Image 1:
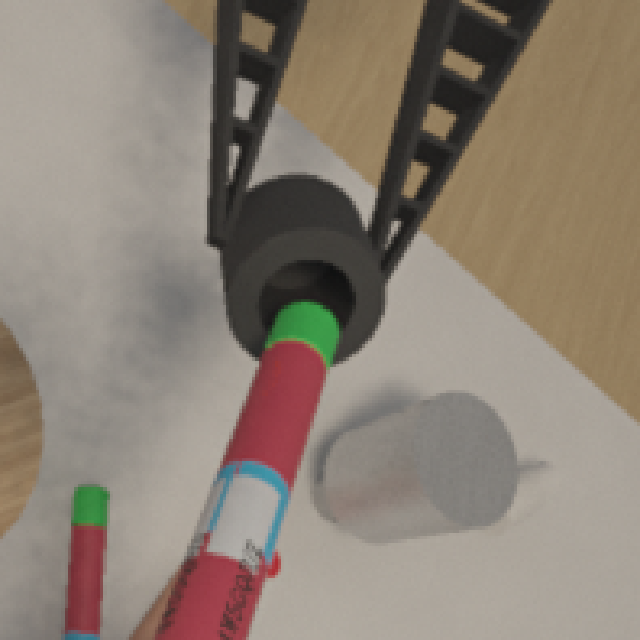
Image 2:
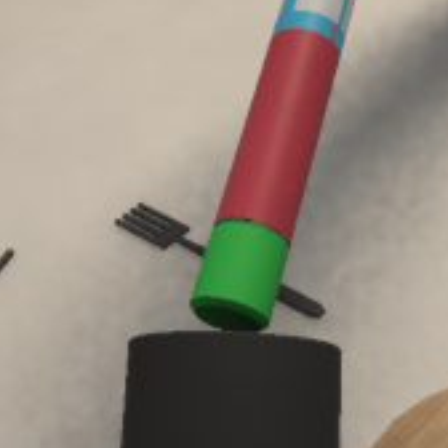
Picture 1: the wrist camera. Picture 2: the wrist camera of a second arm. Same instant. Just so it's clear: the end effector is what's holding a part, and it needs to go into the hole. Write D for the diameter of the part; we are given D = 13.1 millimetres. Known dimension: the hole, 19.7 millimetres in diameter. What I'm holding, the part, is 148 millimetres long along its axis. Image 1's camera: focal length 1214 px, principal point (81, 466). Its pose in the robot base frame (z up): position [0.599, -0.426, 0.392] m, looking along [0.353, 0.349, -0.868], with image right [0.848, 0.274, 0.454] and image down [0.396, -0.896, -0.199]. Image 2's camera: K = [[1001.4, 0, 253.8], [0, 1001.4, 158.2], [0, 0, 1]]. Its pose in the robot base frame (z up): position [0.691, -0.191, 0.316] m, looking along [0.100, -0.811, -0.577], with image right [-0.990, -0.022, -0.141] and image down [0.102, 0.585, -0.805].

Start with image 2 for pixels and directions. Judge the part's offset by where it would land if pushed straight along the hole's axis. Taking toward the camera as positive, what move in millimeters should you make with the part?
3 mm
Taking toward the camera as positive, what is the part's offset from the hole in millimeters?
-3 mm
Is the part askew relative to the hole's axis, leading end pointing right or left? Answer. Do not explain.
left
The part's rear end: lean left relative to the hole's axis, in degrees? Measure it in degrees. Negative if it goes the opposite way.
-13
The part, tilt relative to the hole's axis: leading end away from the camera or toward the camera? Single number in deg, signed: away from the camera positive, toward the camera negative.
-11
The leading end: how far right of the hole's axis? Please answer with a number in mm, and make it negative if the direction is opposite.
-1
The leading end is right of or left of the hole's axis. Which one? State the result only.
left
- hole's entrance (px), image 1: (306, 304)
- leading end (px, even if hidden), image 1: (307, 328)
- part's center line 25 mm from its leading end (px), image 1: (283, 398)
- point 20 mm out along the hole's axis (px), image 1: (318, 351)
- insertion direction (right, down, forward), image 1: [0.04, -0.56, 0.83]
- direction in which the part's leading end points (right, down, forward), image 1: [0.32, -0.60, 0.73]
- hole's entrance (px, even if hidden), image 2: (235, 344)
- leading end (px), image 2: (227, 320)
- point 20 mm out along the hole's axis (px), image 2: (240, 217)
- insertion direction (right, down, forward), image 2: [-0.04, 0.95, -0.30]
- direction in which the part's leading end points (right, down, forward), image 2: [-0.25, 0.85, -0.47]
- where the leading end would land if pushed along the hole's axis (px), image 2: (226, 346)
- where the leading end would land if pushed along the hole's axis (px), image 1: (304, 319)
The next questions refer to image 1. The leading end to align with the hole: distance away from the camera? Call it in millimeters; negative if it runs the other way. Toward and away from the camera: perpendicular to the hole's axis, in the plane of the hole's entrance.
-3
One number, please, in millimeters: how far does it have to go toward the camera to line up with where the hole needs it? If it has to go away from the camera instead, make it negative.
+3 mm
